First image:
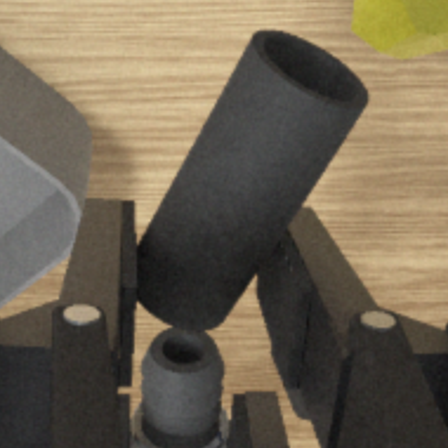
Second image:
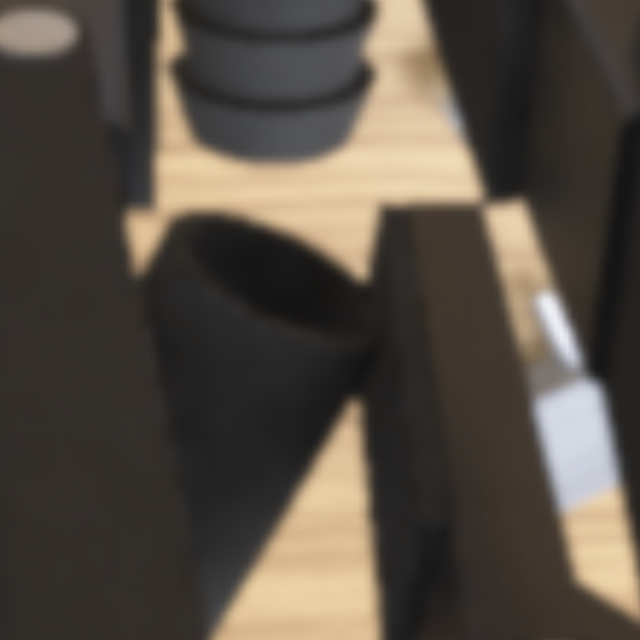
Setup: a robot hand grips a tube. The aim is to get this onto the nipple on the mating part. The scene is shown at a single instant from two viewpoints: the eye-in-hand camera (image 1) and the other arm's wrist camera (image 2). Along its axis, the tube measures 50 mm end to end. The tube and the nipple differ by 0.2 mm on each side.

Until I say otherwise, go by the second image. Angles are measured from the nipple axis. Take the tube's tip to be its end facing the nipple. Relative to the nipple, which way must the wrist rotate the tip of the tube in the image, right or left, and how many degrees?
Left, 23 degrees
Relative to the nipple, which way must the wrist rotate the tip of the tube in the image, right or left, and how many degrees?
Left, 23 degrees
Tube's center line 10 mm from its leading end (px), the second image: (228, 372)
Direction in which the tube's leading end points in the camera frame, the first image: [-0.39, 0.78, 0.49]
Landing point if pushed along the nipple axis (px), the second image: (287, 123)
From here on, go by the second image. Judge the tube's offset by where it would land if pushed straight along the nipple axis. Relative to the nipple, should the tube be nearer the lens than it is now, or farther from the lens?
Nearer
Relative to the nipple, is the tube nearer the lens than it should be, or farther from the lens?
Farther
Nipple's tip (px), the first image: (183, 349)
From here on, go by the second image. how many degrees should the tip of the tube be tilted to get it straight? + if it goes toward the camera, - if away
+3°
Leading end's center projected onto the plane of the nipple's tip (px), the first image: (175, 343)
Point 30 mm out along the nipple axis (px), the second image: (255, 449)
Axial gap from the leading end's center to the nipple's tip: 14 mm
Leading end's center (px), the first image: (177, 289)
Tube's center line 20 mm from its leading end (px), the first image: (226, 209)
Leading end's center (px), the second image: (280, 276)
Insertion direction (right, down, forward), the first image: [0.01, 0.86, 0.52]
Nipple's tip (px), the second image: (269, 131)
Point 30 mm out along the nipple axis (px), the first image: (188, 225)
